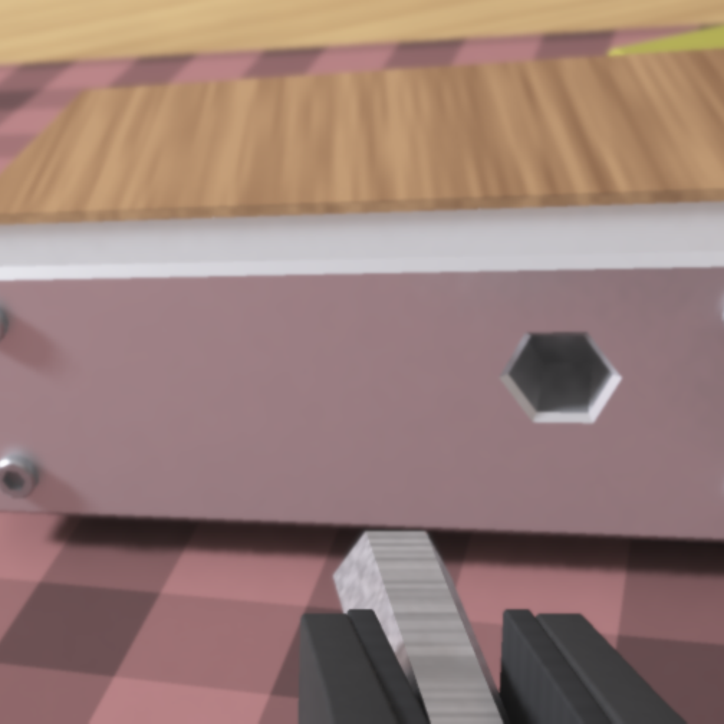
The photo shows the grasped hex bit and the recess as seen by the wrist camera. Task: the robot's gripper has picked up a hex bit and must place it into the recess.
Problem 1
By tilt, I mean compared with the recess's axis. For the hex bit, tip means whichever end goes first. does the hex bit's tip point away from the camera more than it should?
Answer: yes
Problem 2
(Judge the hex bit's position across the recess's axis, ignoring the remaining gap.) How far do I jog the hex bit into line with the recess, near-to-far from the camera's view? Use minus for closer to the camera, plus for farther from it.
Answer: -1.4 mm
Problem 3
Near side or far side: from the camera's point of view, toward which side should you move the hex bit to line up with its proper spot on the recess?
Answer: Near side
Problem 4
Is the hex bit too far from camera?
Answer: Yes
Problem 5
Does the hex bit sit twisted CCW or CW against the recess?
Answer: It sits twisted 10° CW.
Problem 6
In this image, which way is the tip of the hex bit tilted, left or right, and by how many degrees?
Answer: Left, 19 degrees
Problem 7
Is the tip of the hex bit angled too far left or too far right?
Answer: Too far left
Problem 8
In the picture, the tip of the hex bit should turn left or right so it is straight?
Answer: right
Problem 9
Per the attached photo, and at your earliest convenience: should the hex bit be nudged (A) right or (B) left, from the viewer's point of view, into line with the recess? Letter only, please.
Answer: A
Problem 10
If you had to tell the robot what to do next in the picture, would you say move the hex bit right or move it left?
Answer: I'd say move it right.
